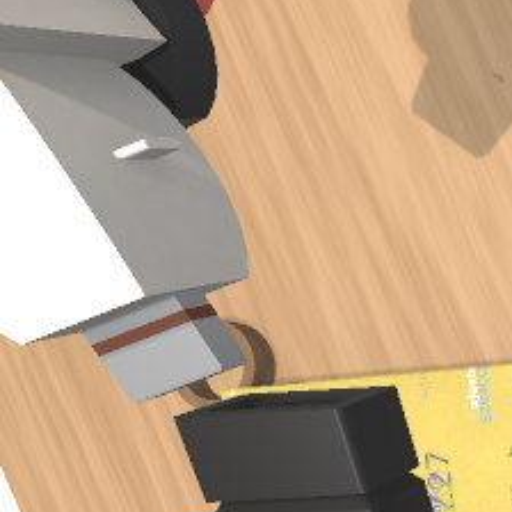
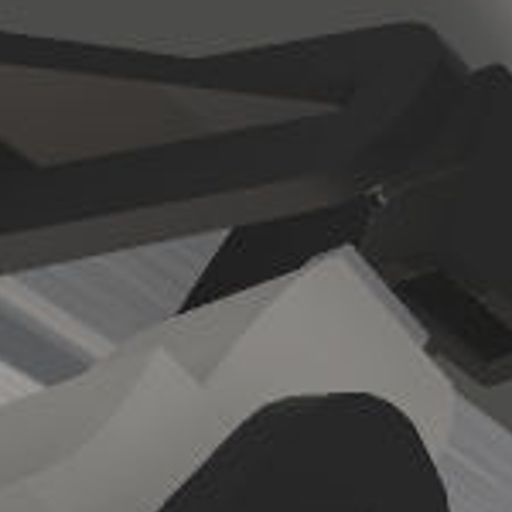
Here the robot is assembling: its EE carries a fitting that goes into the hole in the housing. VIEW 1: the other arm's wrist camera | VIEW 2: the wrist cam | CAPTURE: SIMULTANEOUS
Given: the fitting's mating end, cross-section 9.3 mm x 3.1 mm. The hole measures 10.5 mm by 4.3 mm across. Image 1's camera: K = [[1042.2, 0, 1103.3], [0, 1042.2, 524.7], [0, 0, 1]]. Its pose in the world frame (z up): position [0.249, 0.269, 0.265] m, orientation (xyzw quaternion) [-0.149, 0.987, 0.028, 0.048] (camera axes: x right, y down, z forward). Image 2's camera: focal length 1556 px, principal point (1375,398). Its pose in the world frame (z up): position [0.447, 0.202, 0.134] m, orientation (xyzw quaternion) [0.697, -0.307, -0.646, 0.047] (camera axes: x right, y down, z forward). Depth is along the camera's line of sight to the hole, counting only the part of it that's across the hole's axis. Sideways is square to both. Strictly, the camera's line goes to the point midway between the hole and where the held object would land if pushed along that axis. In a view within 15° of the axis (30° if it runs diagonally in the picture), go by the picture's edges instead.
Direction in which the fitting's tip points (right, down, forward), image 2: [-0.06, -0.58, 0.82]
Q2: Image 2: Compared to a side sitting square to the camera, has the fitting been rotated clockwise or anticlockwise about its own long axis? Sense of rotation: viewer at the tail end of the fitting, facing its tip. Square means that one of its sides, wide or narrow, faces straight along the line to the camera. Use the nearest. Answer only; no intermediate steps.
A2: Clockwise
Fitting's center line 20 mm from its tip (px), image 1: (41,163)
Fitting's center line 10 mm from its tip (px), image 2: (310,368)
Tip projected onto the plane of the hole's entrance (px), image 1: (201,409)
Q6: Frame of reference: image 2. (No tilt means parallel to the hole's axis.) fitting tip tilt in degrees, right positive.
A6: 13
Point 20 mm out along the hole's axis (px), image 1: (212,174)
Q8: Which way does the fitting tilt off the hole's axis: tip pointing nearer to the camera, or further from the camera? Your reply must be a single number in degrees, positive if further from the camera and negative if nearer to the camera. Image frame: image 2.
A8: 10
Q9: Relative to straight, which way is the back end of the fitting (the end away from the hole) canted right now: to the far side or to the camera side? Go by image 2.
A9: Camera side
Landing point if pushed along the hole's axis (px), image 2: (382,273)
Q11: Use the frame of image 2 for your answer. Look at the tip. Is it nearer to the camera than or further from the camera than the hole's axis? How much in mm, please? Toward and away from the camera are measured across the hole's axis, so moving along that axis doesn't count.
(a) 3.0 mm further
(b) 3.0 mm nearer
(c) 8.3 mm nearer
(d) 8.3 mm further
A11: b
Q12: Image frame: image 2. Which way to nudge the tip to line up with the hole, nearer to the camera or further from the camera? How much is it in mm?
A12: Further, 3.0 mm
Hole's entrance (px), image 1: (289,400)
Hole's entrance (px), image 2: (464,320)
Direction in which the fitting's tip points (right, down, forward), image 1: [0.33, 0.88, 0.35]
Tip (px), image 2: (374,296)
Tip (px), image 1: (192,383)
